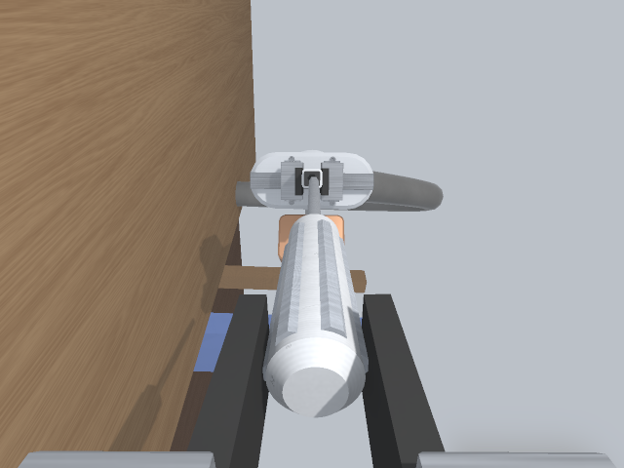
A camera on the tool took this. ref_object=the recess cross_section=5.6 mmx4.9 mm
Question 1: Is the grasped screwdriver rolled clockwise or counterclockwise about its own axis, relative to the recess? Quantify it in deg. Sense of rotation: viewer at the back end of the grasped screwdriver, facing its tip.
Unclear from this view: somewhere between 18 deg clockwise and 11 deg counterclockwise. I'd look again from closer, or from another side.
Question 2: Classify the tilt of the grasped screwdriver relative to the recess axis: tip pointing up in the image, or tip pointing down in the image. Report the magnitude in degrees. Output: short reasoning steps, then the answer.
Tip at x=313, y=180
50 mm back along its center line: x=314, y=208
If it were straight, that would be at x=314, y=181
The difference has a component of 26.7 px down in the image
At about 2.46 px/mm, that's 26.7 / 2.46 = 10.9 mm
Its back end leans asin(10.9 / 50) = 13° that way, so its tip points up in the image
Answer: 13 deg up
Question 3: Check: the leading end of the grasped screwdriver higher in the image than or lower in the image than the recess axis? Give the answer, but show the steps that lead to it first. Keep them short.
Tip at x=313, y=180, recess at x=312, y=178
Gap along the axis ≈ 29.8 mm
Pushed straight in, it lands at x=313, y=180
Its miss has a component of 1.9 px down in the image
Scale that way ≈ 1.61 px/mm
Offset = 1.9 / 1.61 = 1.2 mm
Answer: lower
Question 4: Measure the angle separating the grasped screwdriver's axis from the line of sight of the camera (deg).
13
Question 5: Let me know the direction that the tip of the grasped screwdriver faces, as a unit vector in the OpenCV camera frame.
[0.00, -0.37, 0.93]
